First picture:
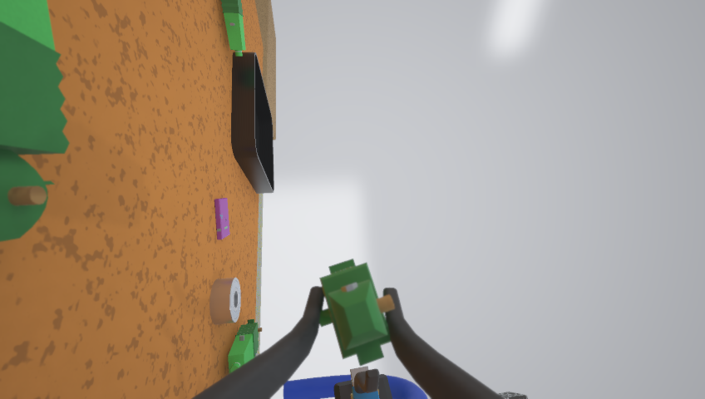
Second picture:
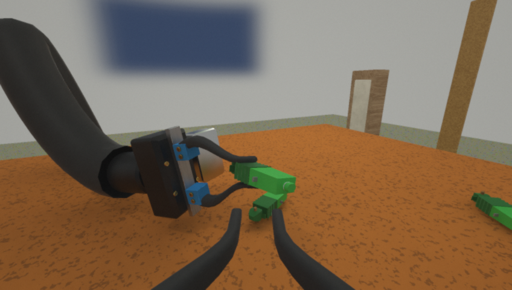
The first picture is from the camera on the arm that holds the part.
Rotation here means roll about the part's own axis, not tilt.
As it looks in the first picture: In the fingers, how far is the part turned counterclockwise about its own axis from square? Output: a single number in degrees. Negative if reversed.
+19

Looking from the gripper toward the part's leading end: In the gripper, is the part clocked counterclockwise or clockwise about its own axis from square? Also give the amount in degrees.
19° counterclockwise

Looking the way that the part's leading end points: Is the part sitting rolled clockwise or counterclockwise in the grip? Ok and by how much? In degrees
19° counterclockwise

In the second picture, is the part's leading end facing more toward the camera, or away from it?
Toward
